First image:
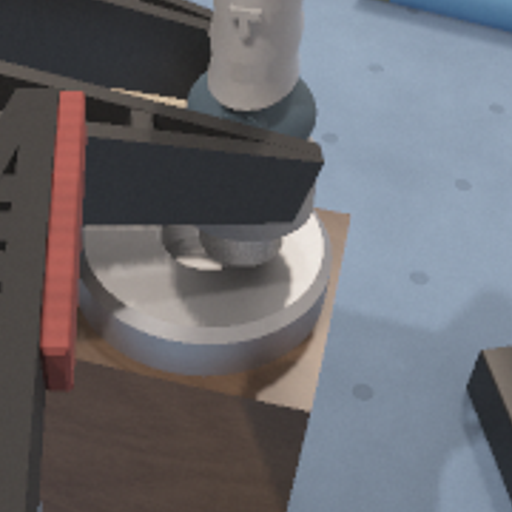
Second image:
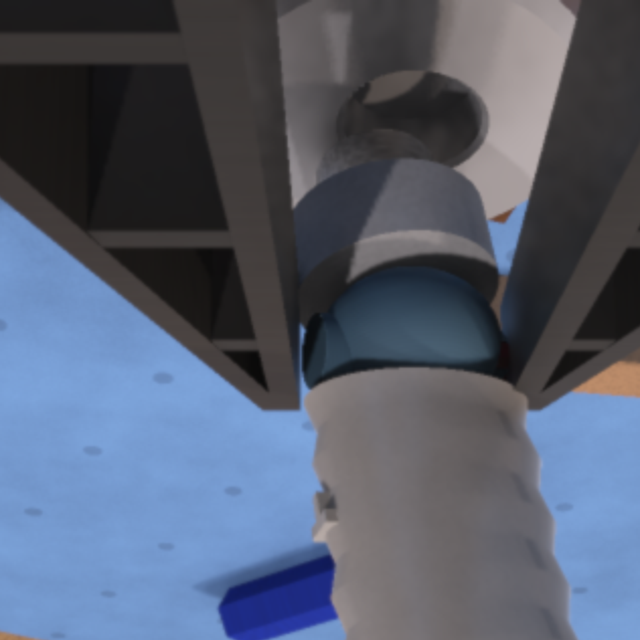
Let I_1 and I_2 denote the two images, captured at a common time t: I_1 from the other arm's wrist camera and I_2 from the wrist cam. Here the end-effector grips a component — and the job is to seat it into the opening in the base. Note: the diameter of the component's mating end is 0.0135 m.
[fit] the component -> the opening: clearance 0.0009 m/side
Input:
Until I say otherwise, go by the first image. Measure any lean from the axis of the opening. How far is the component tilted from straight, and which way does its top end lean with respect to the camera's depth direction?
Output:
8 degrees, top end away from the camera
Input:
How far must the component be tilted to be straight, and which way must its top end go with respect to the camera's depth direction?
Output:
8 degrees, top end toward the camera
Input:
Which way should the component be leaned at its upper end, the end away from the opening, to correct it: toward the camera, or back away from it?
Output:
Toward the camera
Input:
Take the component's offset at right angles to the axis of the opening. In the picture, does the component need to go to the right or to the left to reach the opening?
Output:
It needs to go to the left.
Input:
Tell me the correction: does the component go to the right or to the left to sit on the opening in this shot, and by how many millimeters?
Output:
To the left, 6 millimeters
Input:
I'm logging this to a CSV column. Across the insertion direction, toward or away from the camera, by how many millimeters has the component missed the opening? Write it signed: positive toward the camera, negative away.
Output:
3
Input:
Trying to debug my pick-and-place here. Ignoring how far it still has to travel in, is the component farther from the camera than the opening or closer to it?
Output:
Closer
